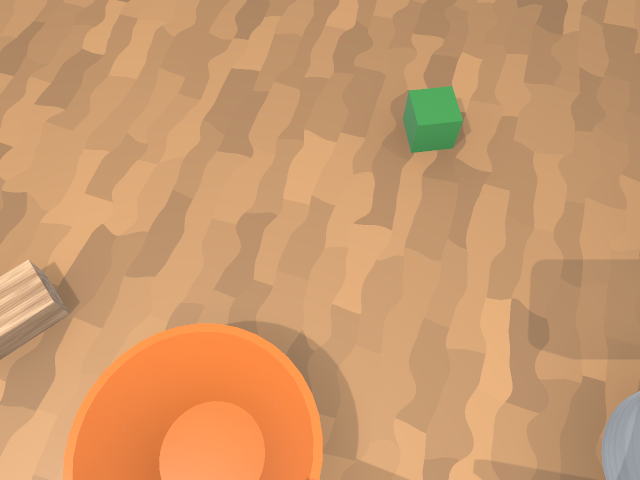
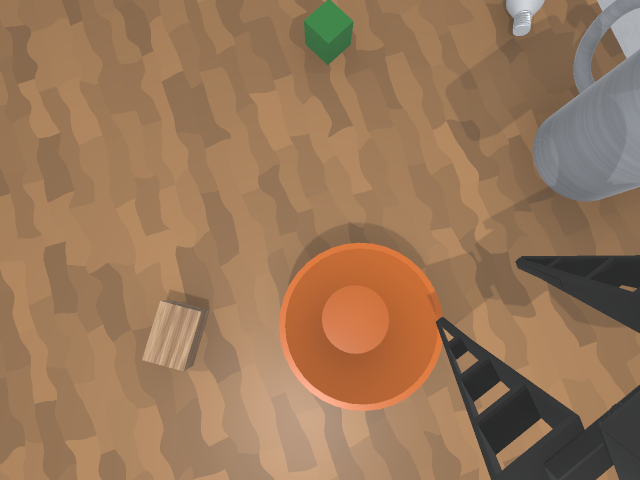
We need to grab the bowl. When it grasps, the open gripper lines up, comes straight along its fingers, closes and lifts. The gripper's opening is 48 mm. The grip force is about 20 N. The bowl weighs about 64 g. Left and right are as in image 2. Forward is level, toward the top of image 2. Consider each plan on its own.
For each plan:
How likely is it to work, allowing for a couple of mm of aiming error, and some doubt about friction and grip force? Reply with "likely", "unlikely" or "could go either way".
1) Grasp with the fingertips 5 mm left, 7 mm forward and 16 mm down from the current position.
unlikely
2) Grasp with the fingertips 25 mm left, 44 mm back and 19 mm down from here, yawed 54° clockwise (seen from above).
unlikely
